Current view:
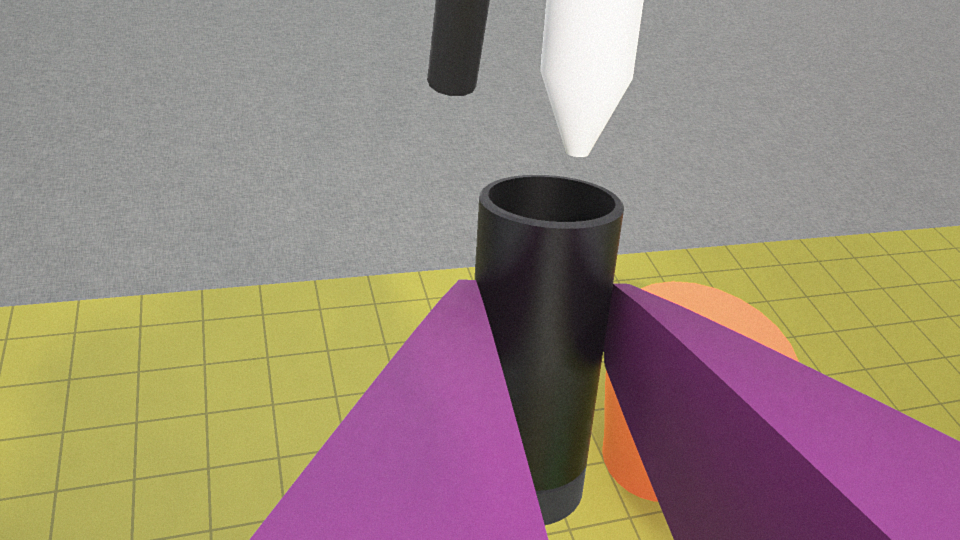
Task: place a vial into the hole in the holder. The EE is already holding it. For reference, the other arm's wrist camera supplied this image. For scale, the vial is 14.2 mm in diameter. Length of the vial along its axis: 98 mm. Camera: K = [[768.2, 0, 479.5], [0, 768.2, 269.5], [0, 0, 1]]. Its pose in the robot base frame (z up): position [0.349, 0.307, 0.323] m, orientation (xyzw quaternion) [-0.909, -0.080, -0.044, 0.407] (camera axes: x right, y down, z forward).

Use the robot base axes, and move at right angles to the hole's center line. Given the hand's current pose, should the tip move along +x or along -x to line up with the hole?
-x

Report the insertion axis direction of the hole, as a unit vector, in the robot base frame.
[0.12, -0.27, -0.96]

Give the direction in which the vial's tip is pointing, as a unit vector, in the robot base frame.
[0.12, -0.27, -0.96]

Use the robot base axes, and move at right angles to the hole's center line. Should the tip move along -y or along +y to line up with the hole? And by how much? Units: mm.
16.6 mm -y

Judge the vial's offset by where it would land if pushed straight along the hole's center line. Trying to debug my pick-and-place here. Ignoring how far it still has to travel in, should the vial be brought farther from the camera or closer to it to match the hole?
Closer

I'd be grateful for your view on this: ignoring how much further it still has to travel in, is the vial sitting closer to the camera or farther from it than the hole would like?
farther

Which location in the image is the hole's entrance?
[551, 197]

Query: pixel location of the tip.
[577, 153]

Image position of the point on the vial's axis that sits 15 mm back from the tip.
[587, 59]

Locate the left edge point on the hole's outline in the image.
[488, 191]

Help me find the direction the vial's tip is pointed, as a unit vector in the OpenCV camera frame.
[-0.05, 0.90, 0.44]

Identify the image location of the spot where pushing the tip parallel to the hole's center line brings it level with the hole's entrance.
[576, 163]

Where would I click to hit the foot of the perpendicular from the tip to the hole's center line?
[552, 187]

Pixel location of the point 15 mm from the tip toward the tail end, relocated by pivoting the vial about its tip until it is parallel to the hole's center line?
[587, 59]
